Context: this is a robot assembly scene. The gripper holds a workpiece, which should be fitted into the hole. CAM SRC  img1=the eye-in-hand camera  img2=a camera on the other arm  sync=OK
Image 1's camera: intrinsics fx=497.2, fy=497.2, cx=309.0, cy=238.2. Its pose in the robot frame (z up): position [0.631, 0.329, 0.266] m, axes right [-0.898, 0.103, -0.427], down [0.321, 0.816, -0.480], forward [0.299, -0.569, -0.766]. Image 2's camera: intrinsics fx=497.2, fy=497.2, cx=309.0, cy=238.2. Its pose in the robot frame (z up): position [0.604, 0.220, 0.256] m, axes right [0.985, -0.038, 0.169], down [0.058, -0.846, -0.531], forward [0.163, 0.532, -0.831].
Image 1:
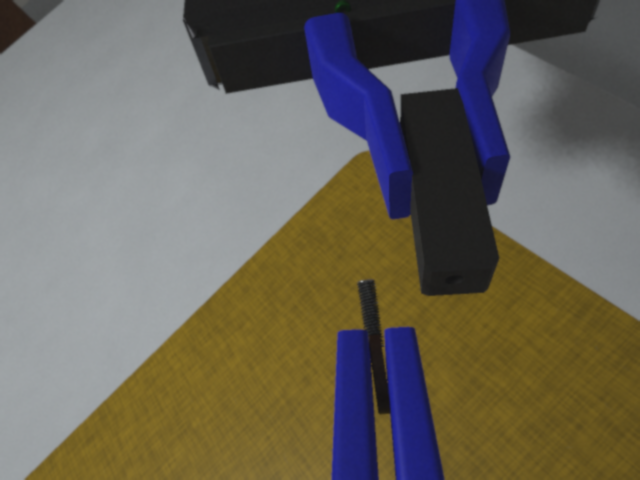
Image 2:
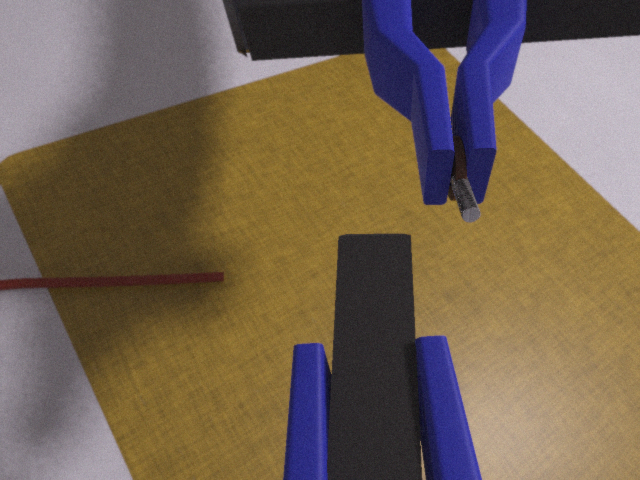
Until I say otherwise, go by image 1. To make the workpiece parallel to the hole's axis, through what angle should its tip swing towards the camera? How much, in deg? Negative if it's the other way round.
-17
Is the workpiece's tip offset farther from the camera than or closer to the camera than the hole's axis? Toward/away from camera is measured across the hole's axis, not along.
closer
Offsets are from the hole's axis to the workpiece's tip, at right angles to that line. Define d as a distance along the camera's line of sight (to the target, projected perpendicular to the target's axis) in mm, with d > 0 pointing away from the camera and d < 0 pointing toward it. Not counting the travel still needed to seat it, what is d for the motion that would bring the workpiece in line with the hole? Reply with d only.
8.6
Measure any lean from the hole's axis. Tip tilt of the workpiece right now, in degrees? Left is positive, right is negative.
+2°
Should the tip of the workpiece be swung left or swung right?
It should be swung right.
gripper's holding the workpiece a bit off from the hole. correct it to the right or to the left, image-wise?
to the right
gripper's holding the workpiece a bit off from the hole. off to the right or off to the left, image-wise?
to the left
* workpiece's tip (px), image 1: [365, 281]
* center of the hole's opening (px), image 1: [454, 279]
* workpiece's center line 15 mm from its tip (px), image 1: [376, 354]
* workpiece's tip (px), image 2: [471, 215]
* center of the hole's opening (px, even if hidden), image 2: [379, 244]
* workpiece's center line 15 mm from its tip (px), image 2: [457, 176]
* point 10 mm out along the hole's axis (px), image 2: [379, 208]
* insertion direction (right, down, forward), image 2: [-0.07, 0.83, -0.55]
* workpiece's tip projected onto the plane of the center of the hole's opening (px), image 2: [472, 225]
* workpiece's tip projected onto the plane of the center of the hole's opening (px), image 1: [365, 270]
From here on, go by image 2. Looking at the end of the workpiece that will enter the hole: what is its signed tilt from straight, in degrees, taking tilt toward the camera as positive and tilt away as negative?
16°
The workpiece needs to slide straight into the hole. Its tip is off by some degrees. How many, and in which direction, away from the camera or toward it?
16 degrees, toward the camera.
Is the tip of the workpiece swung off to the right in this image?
Yes.
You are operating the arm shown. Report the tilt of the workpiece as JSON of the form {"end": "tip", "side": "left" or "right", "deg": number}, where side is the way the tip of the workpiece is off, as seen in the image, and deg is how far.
{"end": "tip", "side": "right", "deg": 5}
